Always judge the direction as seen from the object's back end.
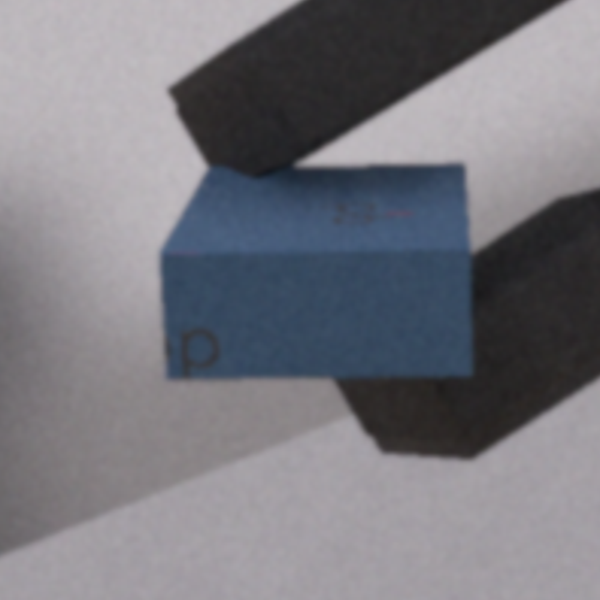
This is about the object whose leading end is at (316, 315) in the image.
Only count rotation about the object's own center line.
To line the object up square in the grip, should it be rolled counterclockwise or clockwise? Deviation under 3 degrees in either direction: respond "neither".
Clockwise
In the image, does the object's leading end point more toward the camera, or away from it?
Toward
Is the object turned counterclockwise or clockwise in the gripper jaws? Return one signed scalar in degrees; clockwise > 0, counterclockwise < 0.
-29
